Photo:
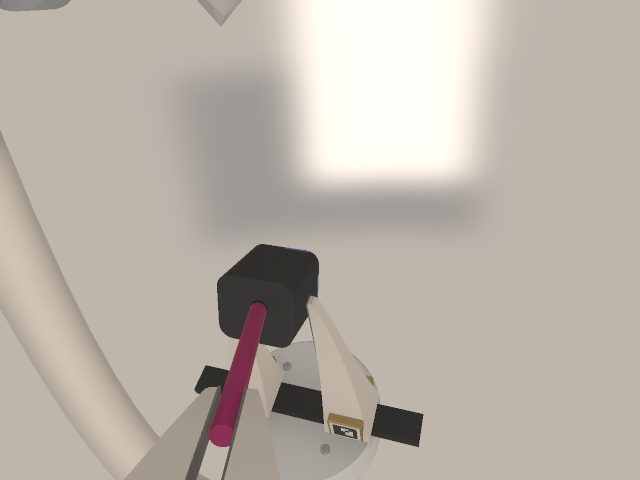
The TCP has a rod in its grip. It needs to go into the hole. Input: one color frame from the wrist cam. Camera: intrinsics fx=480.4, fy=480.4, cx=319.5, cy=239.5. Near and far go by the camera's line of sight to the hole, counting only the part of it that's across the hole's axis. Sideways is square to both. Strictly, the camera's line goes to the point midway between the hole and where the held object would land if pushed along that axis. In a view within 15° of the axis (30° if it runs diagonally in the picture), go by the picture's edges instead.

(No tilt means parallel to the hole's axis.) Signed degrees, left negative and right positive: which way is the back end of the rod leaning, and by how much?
+11°

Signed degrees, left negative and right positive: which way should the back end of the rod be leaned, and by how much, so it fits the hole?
-11°

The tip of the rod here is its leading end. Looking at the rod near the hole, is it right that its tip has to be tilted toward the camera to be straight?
Yes

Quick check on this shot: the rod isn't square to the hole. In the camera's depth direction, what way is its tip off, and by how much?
Away from the camera, 14°

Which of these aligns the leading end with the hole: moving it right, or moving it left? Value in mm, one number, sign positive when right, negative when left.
-0.1

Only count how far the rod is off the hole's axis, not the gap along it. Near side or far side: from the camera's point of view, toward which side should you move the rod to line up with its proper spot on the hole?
Far side

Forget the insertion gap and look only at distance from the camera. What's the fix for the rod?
Move it away from the camera.

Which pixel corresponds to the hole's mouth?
(258, 308)

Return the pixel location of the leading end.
(258, 310)

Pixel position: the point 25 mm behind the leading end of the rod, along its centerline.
(247, 347)

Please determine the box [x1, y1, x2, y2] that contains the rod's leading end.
[249, 302, 266, 318]

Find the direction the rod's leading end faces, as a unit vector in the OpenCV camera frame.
[0.00, -0.29, 0.96]

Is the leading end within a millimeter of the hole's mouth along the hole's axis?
no

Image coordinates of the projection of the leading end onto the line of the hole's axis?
(252, 316)

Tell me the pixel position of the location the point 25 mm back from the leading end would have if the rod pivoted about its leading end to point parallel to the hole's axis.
(223, 351)

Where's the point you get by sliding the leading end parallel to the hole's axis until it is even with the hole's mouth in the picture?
(264, 302)

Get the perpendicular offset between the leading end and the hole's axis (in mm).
3.6
